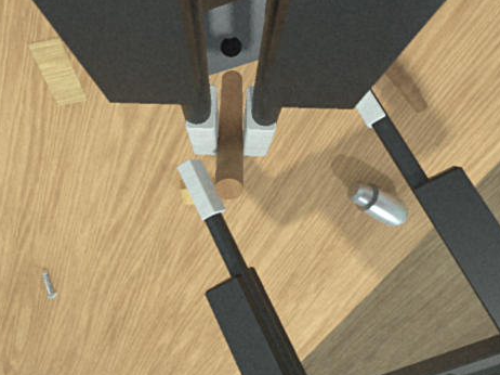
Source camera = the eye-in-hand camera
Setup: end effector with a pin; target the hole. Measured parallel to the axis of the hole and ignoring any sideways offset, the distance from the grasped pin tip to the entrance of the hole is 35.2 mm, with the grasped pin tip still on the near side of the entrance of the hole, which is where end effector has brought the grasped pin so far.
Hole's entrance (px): (231, 47)
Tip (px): (232, 79)
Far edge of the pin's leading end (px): (232, 88)
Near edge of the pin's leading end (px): (231, 70)
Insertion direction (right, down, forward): [-0.01, -0.58, 0.81]
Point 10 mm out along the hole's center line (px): (231, 55)
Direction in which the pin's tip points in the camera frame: [0.02, -0.64, 0.77]
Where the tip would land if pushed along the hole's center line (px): (230, 46)
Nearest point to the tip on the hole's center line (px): (232, 79)

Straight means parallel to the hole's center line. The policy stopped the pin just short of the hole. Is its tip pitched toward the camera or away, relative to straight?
Its tip is pitched toward the camera.

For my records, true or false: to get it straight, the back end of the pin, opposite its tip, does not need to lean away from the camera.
True
